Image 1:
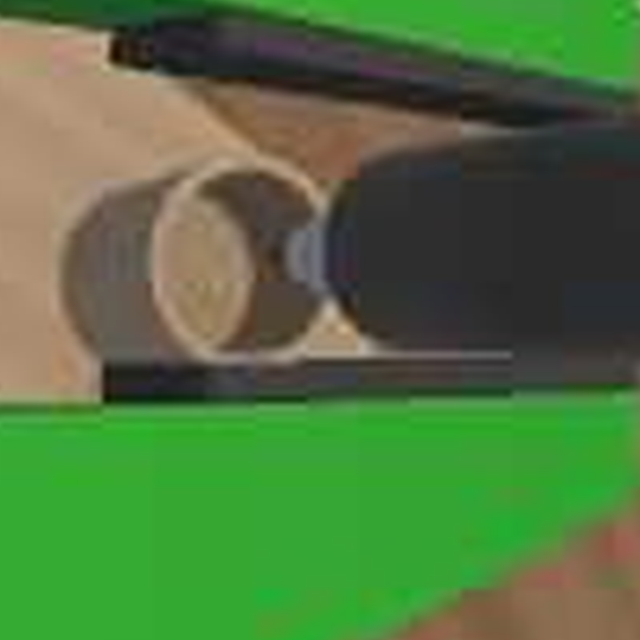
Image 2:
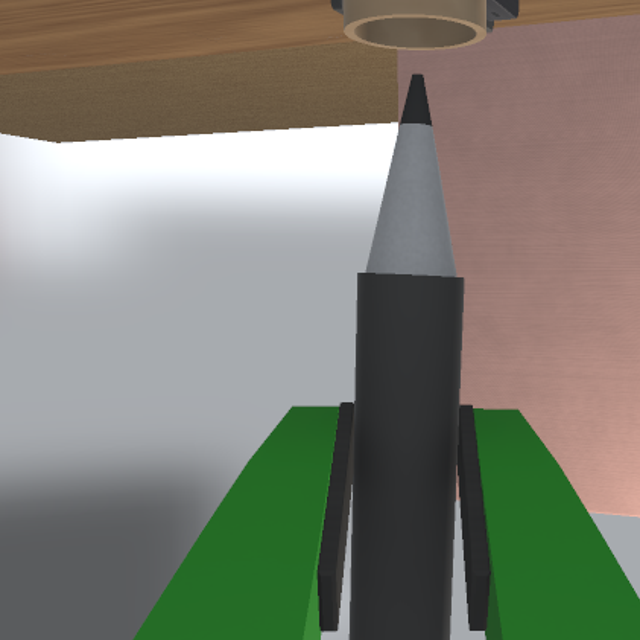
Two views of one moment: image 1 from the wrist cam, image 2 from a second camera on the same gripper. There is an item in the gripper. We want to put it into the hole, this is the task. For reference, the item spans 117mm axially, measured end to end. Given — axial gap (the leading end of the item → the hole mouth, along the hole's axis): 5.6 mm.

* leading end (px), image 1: (279, 256)
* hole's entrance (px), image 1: (249, 263)
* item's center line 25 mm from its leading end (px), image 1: (388, 250)
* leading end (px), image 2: (417, 74)
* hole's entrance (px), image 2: (415, 33)
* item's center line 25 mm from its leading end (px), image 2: (412, 245)
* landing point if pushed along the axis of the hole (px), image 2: (417, 35)
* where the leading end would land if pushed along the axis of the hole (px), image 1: (257, 260)

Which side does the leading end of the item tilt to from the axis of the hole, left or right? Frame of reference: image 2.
right

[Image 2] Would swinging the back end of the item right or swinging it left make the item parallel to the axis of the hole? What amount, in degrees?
2° right

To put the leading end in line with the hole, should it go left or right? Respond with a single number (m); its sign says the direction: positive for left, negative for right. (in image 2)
0.000

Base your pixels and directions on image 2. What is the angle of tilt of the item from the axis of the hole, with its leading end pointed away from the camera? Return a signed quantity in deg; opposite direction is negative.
1

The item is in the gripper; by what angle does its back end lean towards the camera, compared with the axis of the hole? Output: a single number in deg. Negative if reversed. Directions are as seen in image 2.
1

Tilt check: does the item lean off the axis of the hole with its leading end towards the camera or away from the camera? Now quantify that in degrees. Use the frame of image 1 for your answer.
1° away
